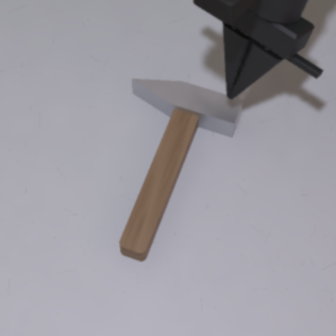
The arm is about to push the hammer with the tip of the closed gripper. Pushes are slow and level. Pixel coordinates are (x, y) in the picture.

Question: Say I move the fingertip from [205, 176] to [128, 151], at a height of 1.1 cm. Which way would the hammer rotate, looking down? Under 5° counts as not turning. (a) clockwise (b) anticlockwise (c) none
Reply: a
